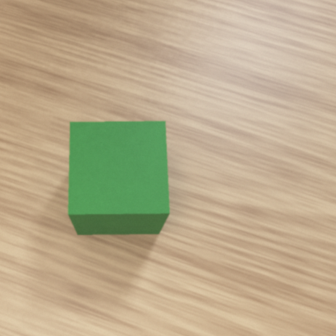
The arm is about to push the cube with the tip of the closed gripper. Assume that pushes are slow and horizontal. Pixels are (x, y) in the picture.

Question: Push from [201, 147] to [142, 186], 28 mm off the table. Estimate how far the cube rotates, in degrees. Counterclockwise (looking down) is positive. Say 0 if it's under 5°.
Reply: -19
